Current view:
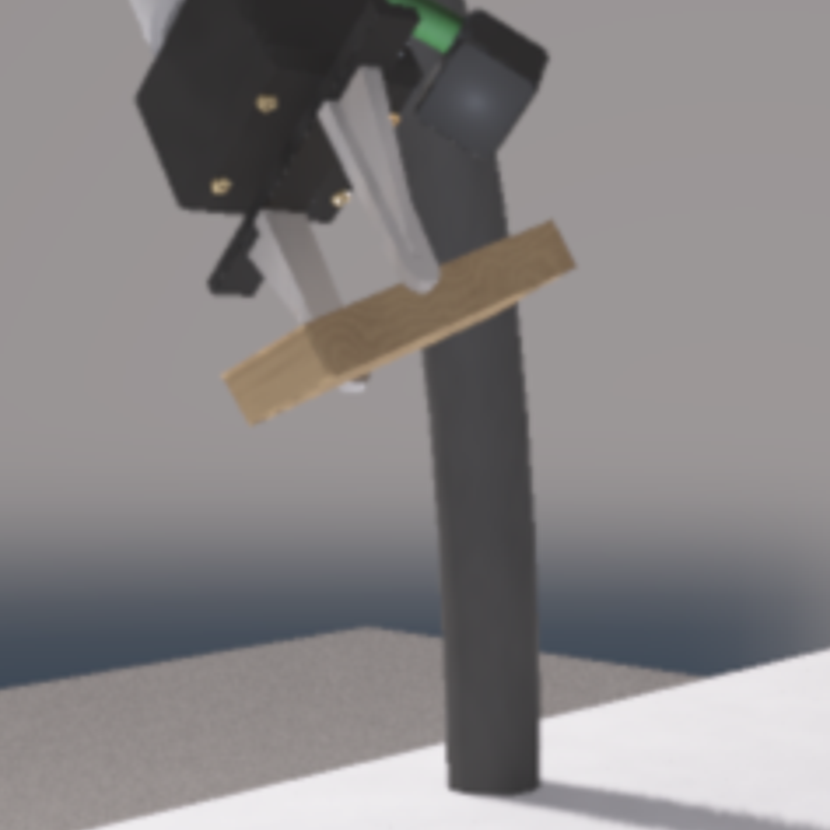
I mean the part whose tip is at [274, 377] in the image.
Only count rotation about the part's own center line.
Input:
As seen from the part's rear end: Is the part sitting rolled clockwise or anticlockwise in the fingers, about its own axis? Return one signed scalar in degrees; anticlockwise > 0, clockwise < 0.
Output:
19

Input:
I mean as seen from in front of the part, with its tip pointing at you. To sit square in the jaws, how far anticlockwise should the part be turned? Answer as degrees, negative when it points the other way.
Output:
19

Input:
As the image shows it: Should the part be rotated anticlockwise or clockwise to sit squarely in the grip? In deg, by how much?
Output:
19 degrees anticlockwise

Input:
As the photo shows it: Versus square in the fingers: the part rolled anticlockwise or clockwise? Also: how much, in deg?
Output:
19 degrees clockwise

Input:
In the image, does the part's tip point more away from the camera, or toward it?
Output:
toward
